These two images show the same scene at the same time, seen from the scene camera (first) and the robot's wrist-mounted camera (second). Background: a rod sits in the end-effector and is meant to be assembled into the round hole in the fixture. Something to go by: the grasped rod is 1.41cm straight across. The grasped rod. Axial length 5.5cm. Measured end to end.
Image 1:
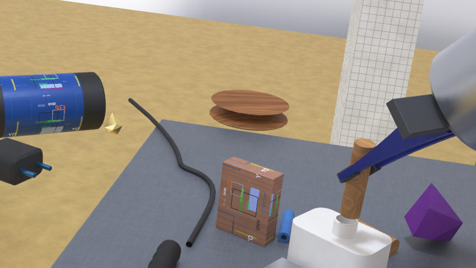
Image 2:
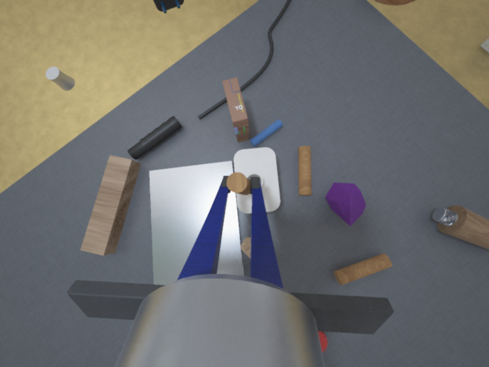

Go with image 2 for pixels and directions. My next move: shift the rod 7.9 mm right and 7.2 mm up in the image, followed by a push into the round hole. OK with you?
No. Swing the rod's rear end 3° right and 4° up in the image, pivoting on its tip. Then make that move, and push it straight in.
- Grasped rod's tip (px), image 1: (349, 213)
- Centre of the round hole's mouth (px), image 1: (346, 219)
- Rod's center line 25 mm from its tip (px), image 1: (356, 182)
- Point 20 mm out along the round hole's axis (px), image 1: (350, 193)
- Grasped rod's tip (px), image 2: (245, 187)
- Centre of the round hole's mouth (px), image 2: (254, 181)
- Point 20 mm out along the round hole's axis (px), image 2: (253, 177)
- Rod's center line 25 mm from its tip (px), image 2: (242, 185)
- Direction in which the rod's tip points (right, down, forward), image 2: [0.11, 0.08, 0.99]
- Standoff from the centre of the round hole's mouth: 9.7 mm
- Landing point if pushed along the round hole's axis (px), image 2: (246, 188)
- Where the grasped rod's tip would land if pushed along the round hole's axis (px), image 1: (347, 226)
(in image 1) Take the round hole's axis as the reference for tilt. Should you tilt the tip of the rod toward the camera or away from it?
toward
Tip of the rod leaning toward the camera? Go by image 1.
No
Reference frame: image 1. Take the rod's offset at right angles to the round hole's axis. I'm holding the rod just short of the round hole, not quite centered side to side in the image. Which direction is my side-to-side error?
Rightward.
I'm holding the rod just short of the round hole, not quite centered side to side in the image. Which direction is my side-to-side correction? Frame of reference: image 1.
Leftward.
